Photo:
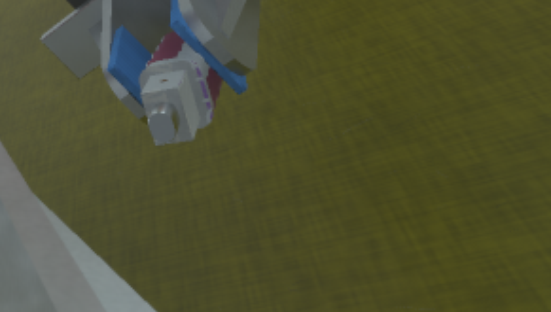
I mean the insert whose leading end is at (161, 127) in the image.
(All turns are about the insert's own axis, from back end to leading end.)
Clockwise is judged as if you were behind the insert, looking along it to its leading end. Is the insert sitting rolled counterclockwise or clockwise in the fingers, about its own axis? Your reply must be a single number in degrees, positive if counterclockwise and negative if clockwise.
25
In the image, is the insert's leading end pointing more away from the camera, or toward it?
toward
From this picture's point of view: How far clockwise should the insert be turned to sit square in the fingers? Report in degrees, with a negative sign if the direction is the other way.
-25
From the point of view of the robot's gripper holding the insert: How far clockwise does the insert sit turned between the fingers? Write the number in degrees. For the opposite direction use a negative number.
-25
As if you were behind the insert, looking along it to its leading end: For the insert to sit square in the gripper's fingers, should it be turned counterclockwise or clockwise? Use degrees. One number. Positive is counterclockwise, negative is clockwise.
-25
